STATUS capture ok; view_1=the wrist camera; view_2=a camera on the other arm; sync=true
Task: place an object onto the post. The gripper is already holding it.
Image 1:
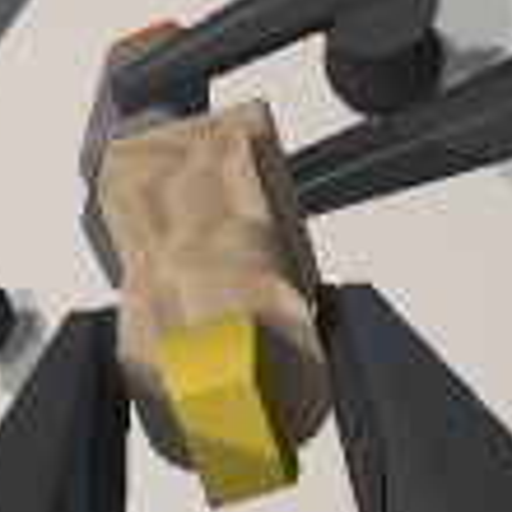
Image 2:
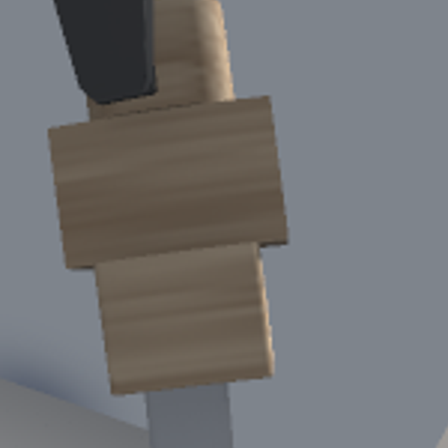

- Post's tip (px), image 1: [139, 238]
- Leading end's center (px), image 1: [208, 198]
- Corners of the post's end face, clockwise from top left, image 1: [75, 214], [164, 177], [202, 261], [115, 297]
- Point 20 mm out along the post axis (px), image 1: [134, 290]
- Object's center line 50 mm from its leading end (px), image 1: [224, 357]
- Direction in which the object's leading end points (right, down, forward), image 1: [-0.04, -0.34, 0.94]
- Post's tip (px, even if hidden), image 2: [185, 383]
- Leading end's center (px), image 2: [197, 378]
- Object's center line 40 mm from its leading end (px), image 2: [162, 110]
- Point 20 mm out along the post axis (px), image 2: [173, 257]
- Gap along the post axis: 1.3 mm
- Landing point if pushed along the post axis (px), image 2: [198, 388]
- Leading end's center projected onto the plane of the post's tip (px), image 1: [208, 195]
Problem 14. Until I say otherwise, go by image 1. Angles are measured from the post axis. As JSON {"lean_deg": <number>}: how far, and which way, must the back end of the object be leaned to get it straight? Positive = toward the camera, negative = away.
{"lean_deg": 2}
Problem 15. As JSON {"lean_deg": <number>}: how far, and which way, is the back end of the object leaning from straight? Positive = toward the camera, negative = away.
{"lean_deg": -2}
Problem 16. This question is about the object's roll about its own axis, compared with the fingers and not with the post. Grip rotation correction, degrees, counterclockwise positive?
-12°
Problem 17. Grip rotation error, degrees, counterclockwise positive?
+12°
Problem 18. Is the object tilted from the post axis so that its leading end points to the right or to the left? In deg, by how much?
Left, 1°
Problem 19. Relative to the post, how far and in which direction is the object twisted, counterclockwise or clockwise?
It's twisted 6° clockwise.
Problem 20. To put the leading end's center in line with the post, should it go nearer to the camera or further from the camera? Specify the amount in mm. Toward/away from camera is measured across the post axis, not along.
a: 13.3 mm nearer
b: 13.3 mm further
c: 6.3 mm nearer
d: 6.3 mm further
d
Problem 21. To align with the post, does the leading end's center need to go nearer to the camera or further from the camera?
Further
